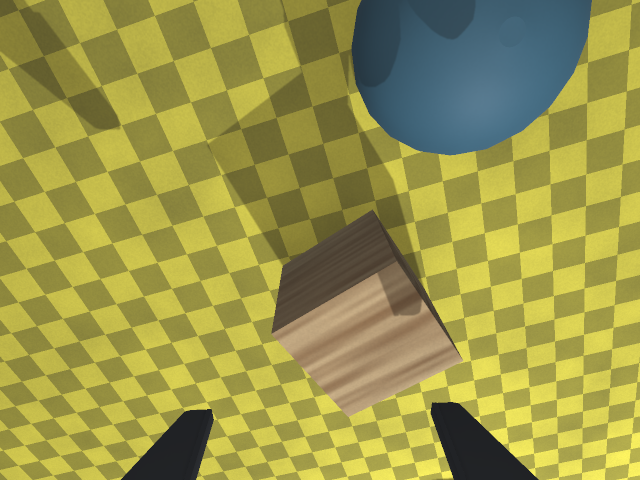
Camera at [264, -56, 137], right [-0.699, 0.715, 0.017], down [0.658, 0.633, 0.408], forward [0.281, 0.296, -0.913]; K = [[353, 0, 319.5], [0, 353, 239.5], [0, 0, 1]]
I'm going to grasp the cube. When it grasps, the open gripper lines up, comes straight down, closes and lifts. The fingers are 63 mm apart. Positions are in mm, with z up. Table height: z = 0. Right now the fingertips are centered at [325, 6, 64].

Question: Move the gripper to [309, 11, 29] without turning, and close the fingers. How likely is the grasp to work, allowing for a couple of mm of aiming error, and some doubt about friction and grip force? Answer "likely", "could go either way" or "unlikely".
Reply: likely
